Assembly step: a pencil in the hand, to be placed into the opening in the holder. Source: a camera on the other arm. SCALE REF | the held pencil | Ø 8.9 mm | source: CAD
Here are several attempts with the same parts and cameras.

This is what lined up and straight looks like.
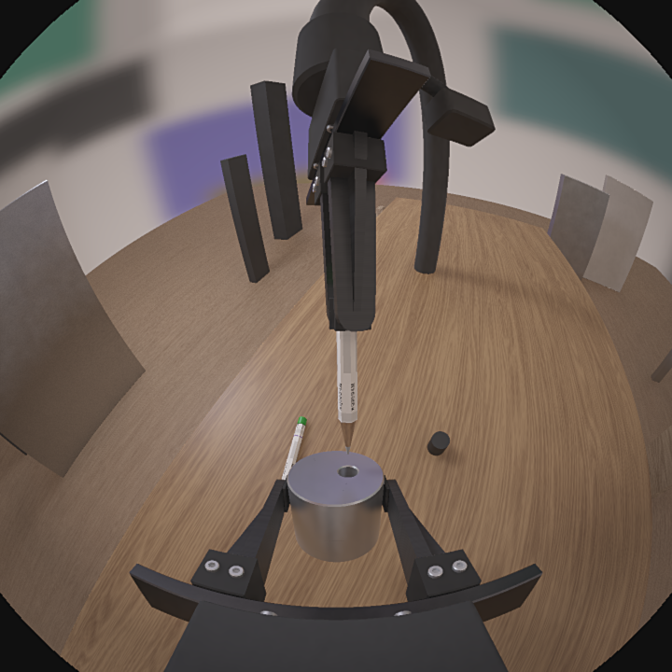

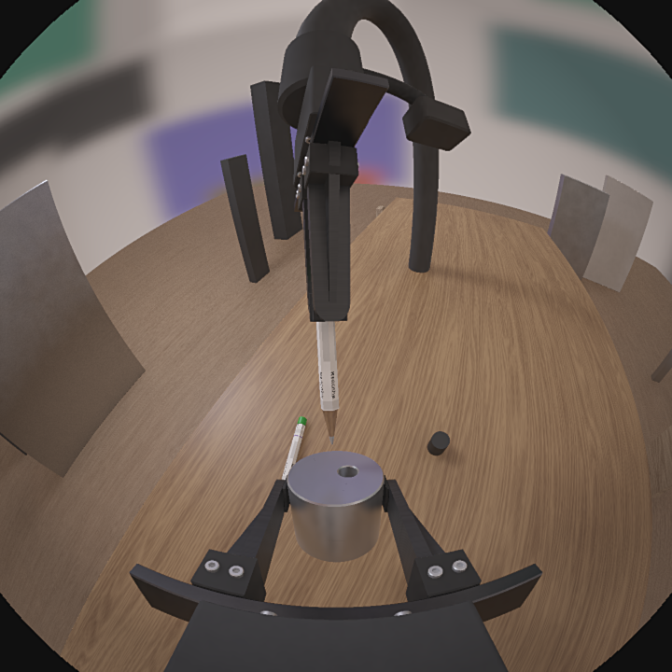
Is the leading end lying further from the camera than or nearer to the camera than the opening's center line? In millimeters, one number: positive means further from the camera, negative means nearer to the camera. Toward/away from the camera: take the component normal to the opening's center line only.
3.9
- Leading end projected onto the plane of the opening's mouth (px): (332, 467)
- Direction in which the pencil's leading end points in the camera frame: [0.05, 1.00, 0.02]

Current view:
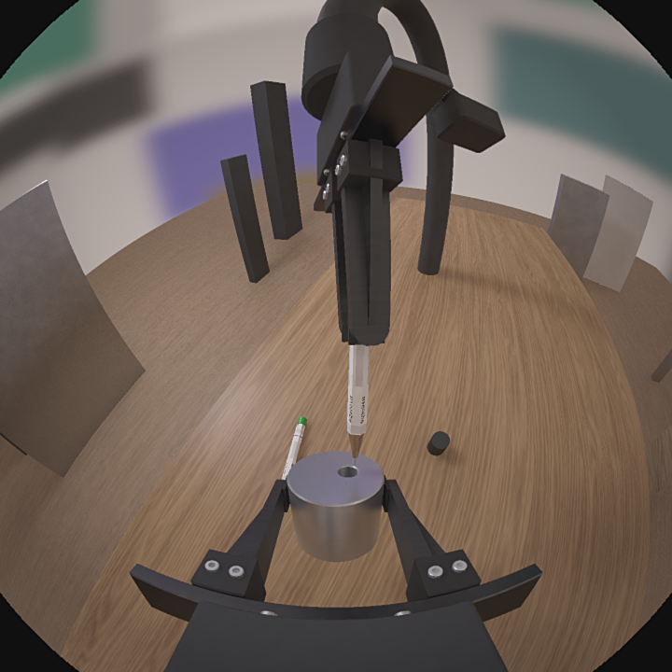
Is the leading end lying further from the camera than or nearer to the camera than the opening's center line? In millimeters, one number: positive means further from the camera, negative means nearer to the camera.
-1.7
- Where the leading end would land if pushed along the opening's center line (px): (354, 473)
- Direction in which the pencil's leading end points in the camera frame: [-0.02, 0.99, 0.10]

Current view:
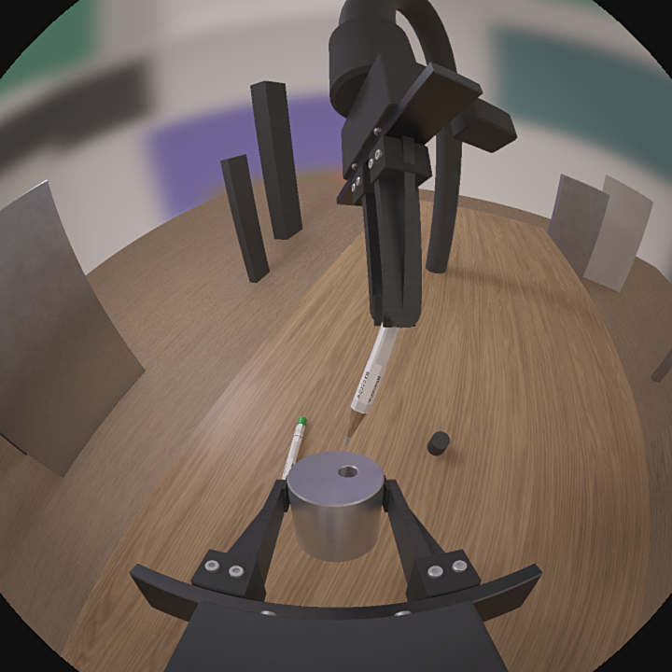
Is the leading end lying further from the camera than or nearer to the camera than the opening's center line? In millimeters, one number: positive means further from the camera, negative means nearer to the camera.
-0.4
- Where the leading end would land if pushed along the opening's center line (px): (345, 471)
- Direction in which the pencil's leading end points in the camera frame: [-0.34, 0.94, 0.04]

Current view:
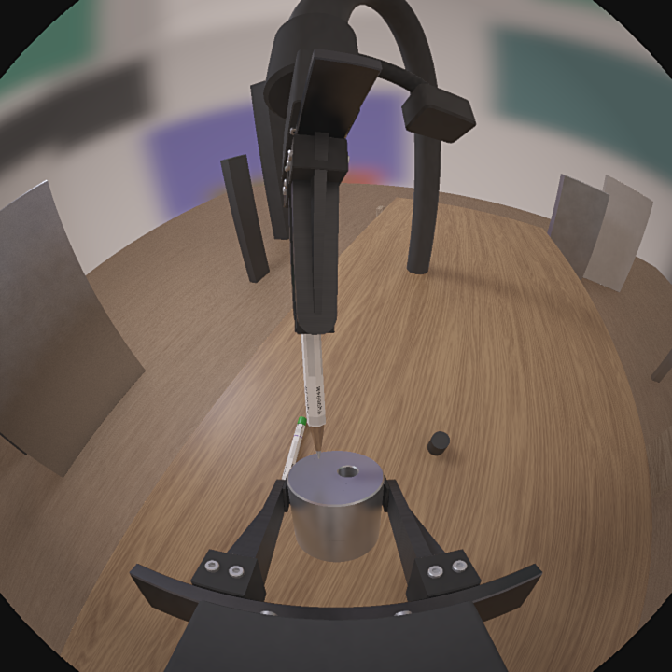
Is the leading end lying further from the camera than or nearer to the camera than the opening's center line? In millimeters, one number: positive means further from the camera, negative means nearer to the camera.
-2.1
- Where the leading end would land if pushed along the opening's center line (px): (320, 474)
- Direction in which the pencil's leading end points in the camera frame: [0.04, 1.00, 0.08]

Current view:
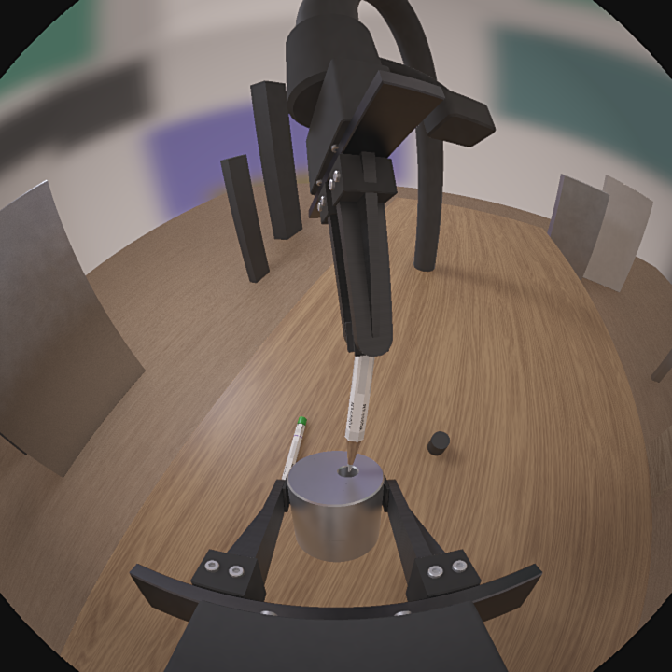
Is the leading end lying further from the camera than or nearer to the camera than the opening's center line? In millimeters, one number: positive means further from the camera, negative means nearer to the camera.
-1.9
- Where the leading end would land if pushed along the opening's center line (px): (349, 473)
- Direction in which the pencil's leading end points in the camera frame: [-0.11, 0.99, 0.04]

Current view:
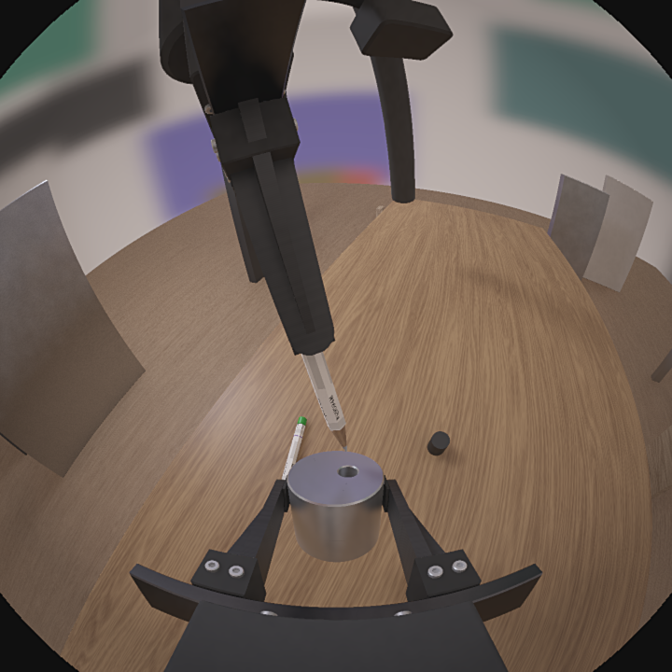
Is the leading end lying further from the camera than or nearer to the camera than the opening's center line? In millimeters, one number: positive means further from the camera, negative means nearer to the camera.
2.2
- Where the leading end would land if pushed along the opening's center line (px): (346, 468)
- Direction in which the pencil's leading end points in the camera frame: [0.25, 0.89, 0.38]

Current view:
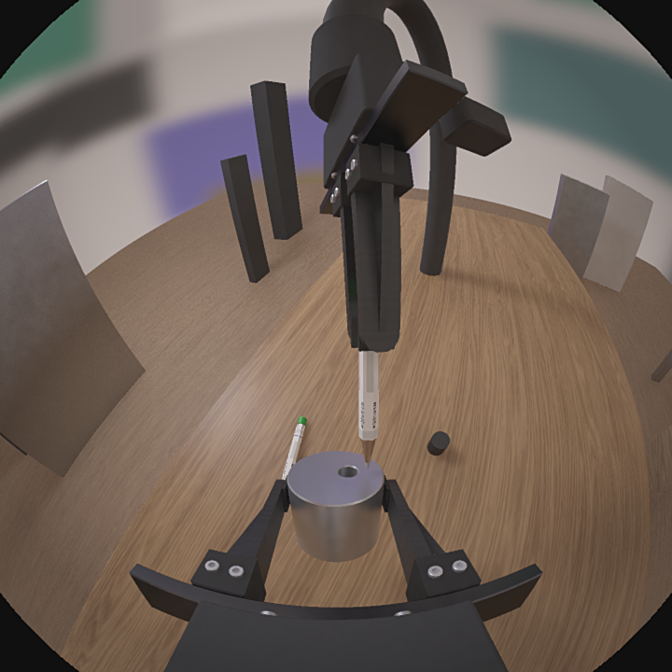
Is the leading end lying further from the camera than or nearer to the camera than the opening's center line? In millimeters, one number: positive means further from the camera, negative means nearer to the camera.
-2.0
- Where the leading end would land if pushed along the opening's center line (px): (367, 473)
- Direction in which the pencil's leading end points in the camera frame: [0.02, 0.99, 0.10]
